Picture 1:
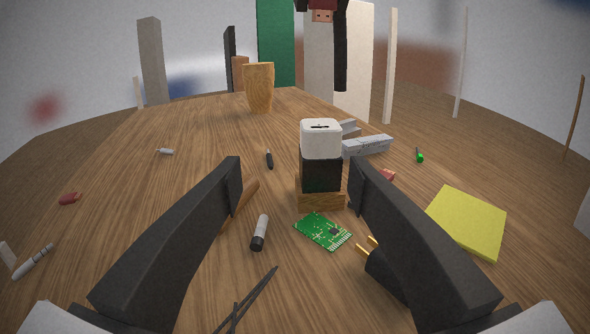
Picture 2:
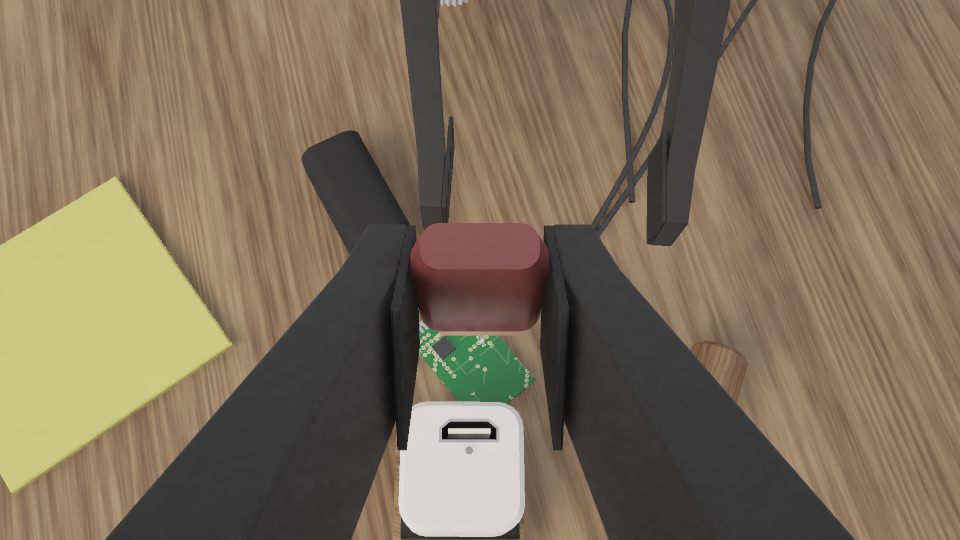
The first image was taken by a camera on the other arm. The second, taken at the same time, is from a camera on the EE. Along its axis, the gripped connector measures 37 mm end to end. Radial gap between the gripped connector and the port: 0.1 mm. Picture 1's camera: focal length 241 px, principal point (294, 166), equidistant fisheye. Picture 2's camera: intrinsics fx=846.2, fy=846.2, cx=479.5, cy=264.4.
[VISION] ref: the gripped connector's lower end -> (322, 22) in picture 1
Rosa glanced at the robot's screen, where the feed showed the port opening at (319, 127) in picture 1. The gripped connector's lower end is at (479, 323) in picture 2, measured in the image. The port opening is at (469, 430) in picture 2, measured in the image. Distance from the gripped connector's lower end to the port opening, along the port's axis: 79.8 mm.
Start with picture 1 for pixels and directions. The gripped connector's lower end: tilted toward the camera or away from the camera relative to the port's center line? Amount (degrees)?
0°
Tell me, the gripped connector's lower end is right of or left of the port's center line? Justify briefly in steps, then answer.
Lower end at (322, 22), port at (319, 127)
Gap along the axis ≈ 79.8 mm
Pushed straight in, it lands at (321, 129)
Its miss has a component of 1.5 px right
Scale that way ≈ 1.3 px/mm
Offset = 1.5 / 1.3 = 1.2 mm
=> right
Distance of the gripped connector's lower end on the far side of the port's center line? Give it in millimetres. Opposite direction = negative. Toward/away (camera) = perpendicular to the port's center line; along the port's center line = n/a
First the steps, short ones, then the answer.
Lower end at (322, 22), port at (319, 127)
Gap along the axis ≈ 79.8 mm
Pushed straight in, it lands at (321, 129)
Its miss has a component of 2.4 px toward the camera
Scale that way ≈ 0.43 px/mm
Offset = 2.4 / 0.43 = 5.6 mm
=> -5.6
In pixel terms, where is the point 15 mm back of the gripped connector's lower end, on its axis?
(322, 1)
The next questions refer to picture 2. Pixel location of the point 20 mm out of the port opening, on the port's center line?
(471, 416)
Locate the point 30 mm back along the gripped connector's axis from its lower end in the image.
(479, 264)
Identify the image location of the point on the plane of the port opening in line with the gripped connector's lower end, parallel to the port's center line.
(468, 408)
